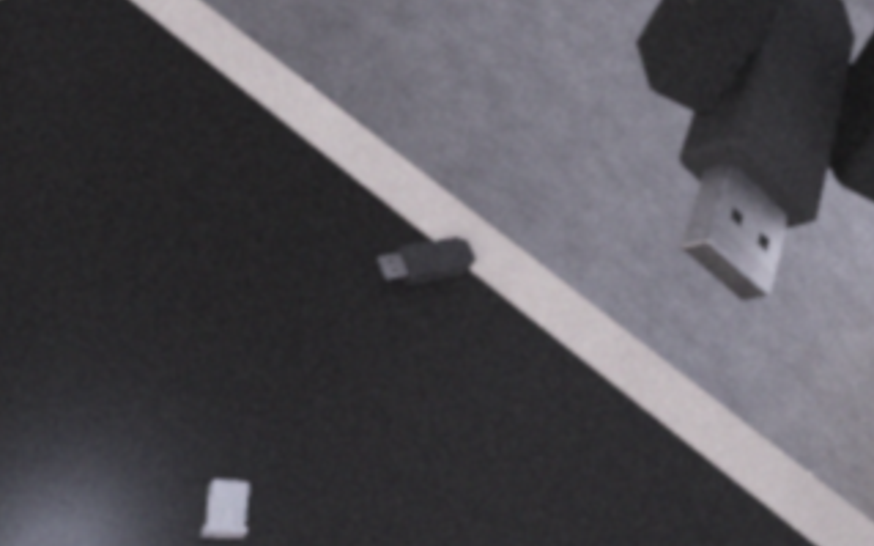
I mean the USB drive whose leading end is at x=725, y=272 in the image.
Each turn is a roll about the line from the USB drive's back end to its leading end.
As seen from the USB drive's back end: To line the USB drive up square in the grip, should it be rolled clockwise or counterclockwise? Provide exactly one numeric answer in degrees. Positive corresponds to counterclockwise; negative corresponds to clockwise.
-18
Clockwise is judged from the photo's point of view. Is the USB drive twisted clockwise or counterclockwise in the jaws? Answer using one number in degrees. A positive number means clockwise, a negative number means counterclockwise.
18
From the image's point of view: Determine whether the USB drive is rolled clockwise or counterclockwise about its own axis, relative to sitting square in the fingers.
Clockwise
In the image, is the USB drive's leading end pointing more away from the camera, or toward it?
Toward
